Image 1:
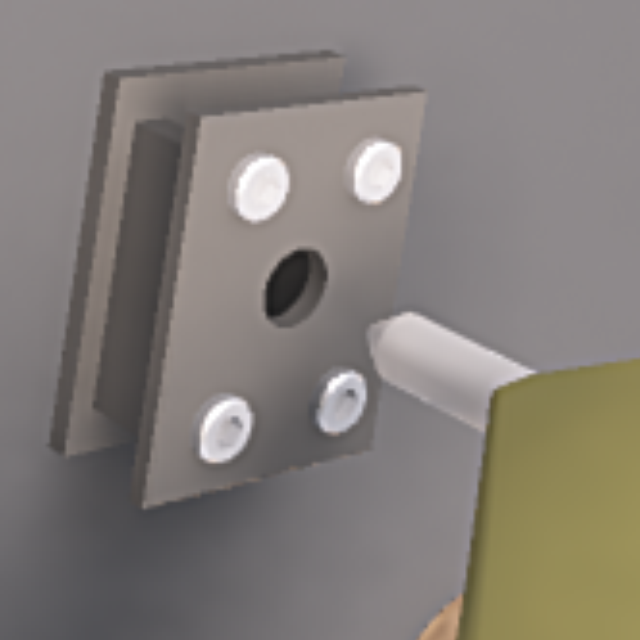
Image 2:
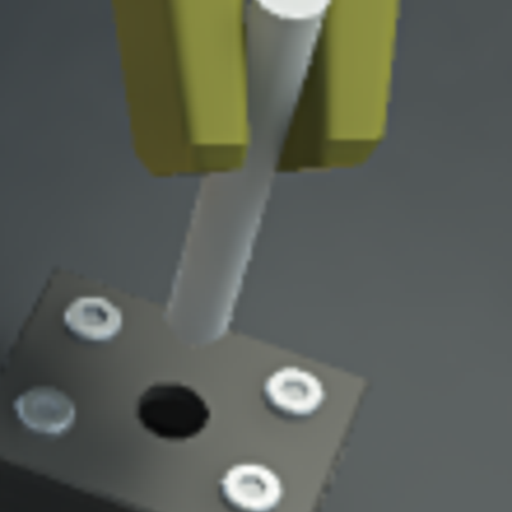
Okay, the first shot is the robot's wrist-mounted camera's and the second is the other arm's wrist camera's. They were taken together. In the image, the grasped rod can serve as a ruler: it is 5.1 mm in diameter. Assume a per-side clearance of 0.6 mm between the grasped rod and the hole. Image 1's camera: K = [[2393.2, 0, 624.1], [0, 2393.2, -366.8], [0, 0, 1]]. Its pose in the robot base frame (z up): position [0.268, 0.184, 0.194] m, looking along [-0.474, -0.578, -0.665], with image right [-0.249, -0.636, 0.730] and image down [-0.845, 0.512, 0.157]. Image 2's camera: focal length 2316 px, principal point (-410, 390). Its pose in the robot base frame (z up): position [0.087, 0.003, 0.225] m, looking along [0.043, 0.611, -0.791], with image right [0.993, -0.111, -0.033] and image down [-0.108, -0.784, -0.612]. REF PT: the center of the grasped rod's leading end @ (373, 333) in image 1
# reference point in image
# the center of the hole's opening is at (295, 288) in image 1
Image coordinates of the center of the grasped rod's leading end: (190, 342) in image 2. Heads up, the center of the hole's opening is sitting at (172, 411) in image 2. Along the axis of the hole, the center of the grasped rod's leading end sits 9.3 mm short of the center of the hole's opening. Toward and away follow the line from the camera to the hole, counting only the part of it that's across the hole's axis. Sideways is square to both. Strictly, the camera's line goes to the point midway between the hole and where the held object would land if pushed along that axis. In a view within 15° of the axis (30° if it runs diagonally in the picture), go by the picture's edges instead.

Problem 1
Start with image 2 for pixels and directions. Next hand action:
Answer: It's lined up and straight, so slide it straight in.
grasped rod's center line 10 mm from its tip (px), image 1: (467, 381)
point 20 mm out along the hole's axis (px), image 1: (476, 384)
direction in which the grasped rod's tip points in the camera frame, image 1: [-0.74, -0.15, 0.66]
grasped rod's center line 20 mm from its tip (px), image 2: (236, 181)
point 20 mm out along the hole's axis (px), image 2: (213, 260)
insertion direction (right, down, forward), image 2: [0.03, 0.61, 0.79]
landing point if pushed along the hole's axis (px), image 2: (171, 408)
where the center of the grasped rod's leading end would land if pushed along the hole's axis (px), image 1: (293, 290)

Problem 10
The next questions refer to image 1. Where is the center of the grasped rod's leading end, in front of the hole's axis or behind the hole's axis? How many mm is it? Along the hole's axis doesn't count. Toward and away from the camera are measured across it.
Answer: 0 mm
